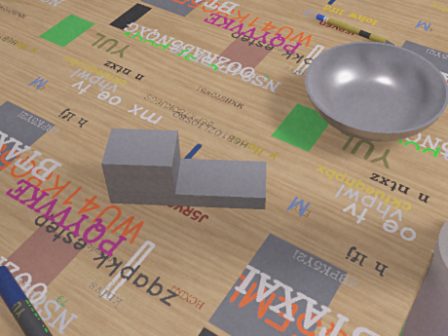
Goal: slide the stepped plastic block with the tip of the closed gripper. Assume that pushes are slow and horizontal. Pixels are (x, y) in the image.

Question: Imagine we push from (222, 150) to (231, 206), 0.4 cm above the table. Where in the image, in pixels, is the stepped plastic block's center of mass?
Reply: (166, 171)

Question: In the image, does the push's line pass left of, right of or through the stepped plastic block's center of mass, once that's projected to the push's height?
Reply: Right of it

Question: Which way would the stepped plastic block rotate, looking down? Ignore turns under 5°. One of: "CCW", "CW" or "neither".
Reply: CW
